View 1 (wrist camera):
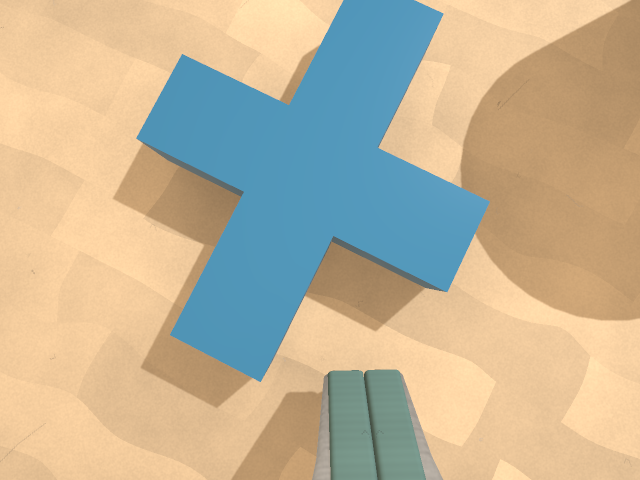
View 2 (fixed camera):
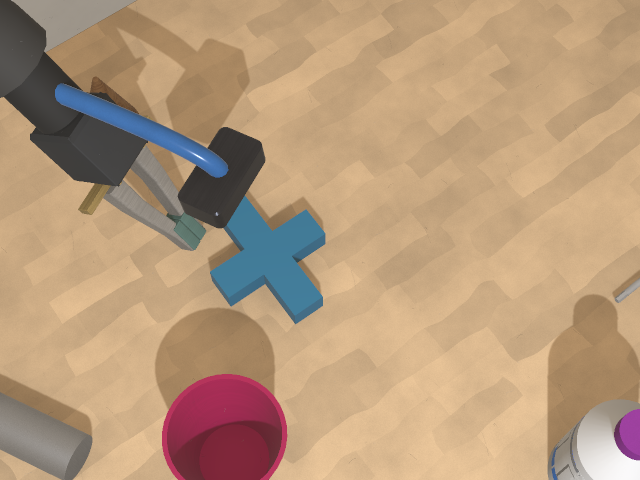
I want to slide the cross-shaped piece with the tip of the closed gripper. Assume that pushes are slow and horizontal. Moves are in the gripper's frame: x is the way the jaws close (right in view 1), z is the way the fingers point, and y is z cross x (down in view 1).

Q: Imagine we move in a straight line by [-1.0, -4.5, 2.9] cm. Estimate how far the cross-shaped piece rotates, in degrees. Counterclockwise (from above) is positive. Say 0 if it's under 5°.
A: 0
